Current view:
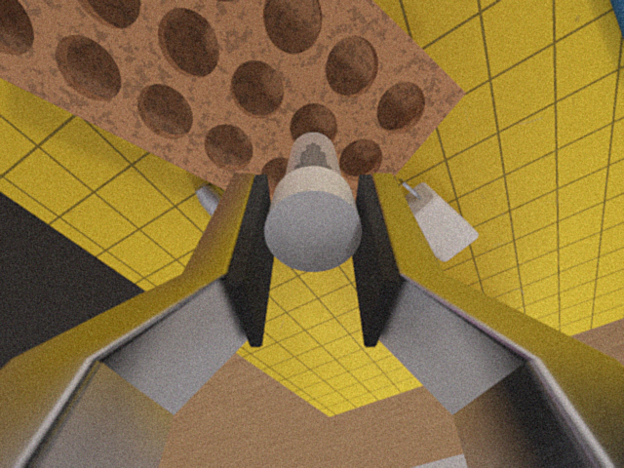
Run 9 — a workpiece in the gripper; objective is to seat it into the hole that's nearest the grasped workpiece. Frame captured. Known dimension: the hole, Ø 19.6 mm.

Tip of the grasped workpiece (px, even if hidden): (313, 154)
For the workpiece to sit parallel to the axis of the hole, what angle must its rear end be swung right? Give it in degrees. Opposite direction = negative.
4
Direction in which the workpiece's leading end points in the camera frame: [0.00, -0.55, 0.83]
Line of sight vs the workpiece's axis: 17 deg
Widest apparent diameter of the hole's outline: 50 px
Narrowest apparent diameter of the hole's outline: 47 px
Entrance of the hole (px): (313, 129)
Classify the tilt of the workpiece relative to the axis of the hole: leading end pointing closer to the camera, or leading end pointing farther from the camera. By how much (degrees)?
4 deg farther
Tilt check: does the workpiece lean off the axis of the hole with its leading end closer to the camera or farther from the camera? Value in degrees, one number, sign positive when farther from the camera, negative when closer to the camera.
4
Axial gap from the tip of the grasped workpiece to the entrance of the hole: 2.18 cm
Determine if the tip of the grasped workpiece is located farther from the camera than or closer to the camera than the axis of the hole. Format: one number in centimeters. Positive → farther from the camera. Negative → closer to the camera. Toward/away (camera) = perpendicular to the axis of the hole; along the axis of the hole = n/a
0.23
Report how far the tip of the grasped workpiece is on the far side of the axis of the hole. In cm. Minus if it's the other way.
0.23
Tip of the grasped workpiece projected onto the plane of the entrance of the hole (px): (308, 136)
